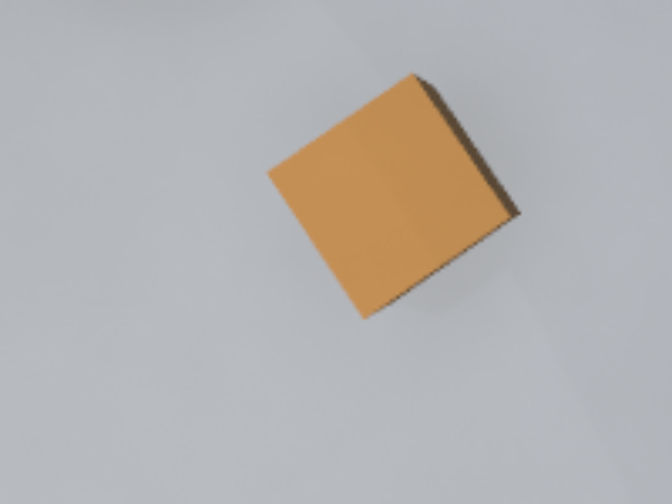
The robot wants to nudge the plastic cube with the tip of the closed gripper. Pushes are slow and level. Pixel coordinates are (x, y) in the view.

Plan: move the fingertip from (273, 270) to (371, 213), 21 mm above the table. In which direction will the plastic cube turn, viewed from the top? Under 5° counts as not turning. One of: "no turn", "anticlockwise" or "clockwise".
no turn
